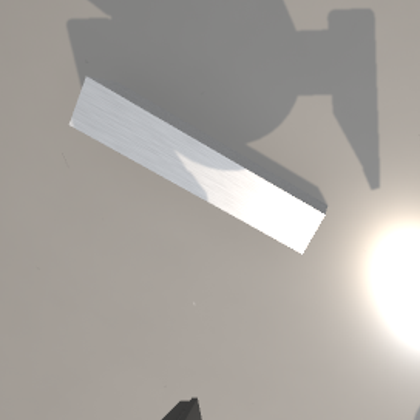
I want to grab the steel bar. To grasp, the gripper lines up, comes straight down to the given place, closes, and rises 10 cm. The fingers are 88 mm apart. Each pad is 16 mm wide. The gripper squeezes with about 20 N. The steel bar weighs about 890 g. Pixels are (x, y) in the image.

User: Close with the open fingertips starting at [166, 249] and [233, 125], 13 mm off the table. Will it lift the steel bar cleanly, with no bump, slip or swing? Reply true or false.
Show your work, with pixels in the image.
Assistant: Way in: clear.
The fingers overlap it by 17 mm from their tips.
Width at the pads: 27 mm
Once gripped, the pads press on it head-on.
Weight: about 890 g
Center of mass: [211, 169], 1 mm horizontally from the middle of where it's gripped
The pads can hold that.
Answer: true
